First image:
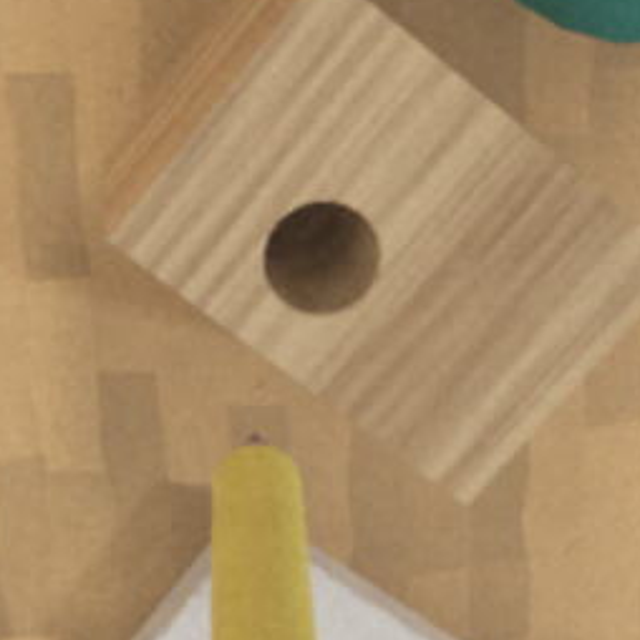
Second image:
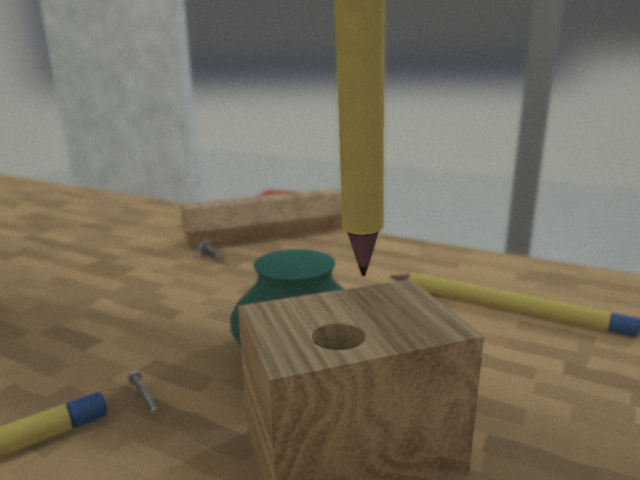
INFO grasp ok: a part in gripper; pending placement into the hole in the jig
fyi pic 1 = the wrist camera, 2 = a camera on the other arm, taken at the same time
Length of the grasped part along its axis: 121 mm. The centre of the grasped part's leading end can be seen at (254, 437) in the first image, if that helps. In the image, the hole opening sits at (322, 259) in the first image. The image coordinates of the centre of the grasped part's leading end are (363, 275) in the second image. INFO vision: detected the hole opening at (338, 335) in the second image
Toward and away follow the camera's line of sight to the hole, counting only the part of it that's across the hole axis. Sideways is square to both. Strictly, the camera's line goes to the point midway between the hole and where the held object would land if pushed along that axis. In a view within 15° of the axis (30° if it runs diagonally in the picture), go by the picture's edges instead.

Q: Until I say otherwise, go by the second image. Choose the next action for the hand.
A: Swing the part's back end 5 deg to the far side, pivoting on its leading end. Move the part 6 mm left and 16 mm to the far side. Then guide it straight in.
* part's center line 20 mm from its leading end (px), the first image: (258, 517)
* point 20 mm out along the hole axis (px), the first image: (349, 307)
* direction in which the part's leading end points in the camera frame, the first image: [0.05, -0.33, 0.94]
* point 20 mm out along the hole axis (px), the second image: (338, 268)
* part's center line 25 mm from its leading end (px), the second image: (362, 170)
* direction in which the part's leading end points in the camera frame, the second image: [0.05, 0.91, 0.42]
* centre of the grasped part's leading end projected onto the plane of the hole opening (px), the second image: (361, 368)
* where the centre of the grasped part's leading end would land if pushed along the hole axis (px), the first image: (233, 362)

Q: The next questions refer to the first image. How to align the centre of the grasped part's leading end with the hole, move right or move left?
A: right

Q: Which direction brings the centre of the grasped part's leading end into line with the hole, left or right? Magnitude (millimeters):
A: 15 mm right
